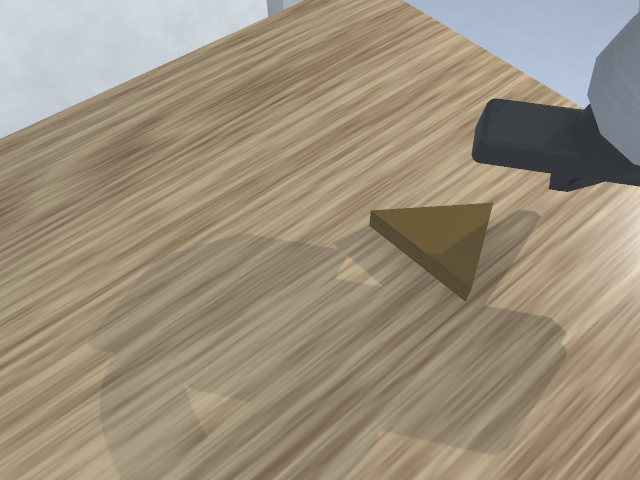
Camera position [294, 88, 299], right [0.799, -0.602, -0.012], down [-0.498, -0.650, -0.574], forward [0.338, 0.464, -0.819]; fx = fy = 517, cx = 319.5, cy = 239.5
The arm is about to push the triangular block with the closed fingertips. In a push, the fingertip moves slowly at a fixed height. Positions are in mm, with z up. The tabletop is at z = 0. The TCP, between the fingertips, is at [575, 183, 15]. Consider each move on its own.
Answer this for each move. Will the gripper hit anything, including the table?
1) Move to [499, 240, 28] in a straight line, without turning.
No
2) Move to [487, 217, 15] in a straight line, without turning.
Yes
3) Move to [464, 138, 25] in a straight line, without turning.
No
